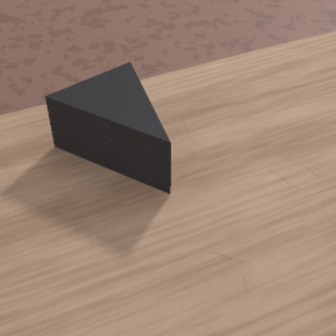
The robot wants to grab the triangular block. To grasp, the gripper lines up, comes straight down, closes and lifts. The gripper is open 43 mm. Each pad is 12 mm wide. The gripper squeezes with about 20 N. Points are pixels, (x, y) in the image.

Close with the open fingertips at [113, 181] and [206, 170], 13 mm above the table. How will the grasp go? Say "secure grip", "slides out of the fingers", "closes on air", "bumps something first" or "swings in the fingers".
secure grip
